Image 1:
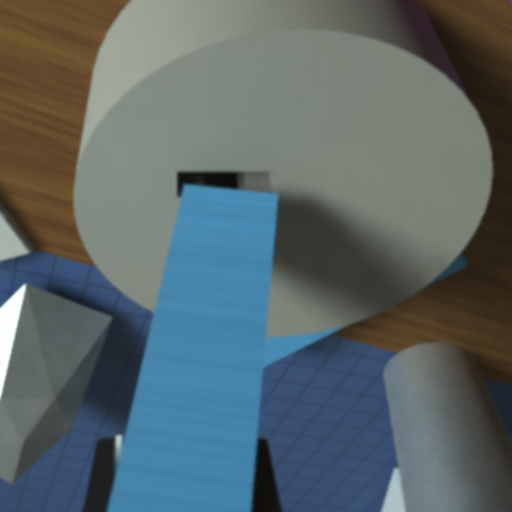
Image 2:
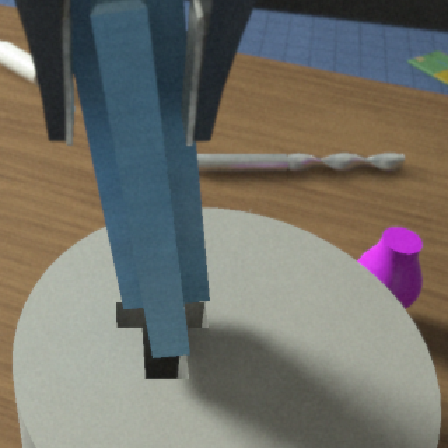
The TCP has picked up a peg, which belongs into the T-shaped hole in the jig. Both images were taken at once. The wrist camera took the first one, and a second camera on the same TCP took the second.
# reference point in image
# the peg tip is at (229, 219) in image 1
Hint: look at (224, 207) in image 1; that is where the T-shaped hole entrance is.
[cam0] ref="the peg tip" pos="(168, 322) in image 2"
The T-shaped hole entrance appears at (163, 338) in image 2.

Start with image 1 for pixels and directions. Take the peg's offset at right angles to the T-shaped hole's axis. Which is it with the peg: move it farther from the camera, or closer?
Move it farther from the camera, 0.9 mm.

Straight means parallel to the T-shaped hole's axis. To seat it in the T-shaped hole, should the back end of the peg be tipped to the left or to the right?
right

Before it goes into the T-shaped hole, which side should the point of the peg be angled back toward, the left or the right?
It should be angled back toward the left.
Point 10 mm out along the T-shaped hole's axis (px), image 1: (226, 237)
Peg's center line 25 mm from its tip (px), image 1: (216, 302)
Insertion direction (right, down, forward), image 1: [0.00, -0.67, 0.74]
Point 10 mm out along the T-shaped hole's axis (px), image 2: (166, 312)
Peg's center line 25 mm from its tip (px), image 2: (157, 249)
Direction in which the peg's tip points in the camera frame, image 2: [0.16, 0.77, 0.62]
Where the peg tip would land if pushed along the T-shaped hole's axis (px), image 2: (167, 335)
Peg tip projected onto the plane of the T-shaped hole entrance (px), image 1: (228, 204)

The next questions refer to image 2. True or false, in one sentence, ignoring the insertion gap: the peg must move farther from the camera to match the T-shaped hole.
False, it must not move farther from the camera.

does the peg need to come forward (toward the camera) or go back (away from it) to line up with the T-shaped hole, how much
forward, 1.1 mm
